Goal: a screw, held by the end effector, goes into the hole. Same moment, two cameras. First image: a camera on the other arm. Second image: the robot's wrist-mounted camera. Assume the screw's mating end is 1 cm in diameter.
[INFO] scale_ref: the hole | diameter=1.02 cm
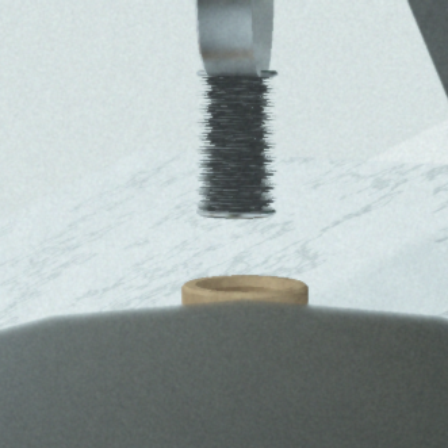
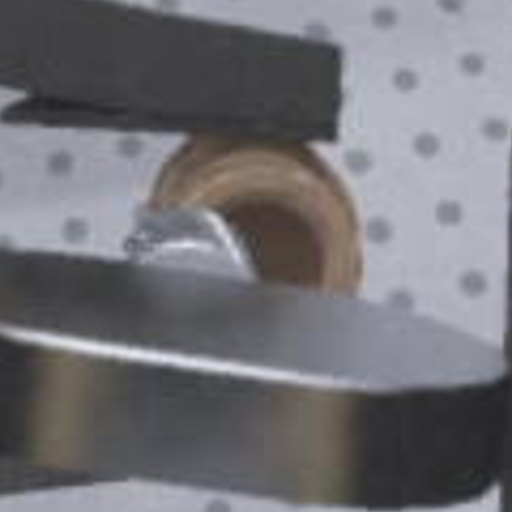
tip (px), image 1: x=236, y=215
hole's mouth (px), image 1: x=244, y=283
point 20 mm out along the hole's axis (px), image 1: x=244, y=122
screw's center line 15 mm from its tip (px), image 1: x=237, y=87
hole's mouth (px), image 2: x=262, y=268
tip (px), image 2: x=183, y=270
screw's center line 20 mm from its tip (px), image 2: x=189, y=330
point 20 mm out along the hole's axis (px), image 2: x=280, y=319
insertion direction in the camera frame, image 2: [-0.01, 0.05, 1.00]
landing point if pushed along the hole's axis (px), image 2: x=182, y=250
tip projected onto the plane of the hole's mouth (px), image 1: x=236, y=292
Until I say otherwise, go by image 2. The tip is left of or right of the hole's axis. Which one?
left
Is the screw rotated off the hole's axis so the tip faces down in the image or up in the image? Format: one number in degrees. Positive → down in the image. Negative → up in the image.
-1
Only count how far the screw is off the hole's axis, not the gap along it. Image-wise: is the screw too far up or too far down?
Too far up
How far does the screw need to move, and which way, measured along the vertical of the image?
1 mm toward the bottom
